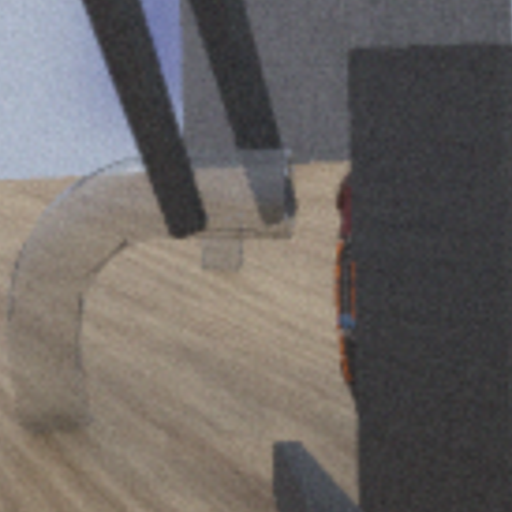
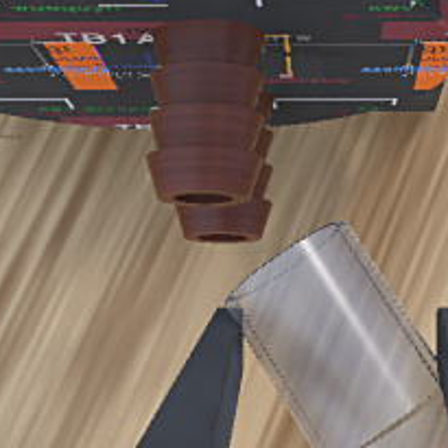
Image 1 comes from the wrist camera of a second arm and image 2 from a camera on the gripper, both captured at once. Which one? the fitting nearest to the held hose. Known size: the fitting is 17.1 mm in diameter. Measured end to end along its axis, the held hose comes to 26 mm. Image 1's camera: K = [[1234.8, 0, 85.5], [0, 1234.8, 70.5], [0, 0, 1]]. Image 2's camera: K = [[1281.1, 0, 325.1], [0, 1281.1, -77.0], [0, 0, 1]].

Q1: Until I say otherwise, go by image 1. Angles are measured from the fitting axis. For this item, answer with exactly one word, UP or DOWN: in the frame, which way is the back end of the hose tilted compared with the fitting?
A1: DOWN
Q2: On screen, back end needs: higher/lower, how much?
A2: Higher, 4°
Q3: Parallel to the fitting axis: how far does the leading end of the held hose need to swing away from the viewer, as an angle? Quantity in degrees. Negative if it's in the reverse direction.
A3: -33
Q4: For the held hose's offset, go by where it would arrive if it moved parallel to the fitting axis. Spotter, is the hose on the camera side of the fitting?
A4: Yes
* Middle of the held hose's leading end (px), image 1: (290, 195)
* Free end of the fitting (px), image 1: (354, 199)
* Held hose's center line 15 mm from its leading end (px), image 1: (226, 194)
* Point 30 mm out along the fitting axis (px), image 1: (256, 191)
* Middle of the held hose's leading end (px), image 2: (285, 261)
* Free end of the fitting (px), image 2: (203, 198)
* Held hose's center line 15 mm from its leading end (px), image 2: (345, 355)
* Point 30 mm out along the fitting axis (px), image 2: (195, 423)
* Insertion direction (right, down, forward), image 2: [0.00, -0.93, 0.38]
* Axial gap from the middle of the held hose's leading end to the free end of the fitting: 0.9 cm
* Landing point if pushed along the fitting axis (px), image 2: (286, 196)
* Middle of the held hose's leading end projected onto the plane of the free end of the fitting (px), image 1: (321, 197)
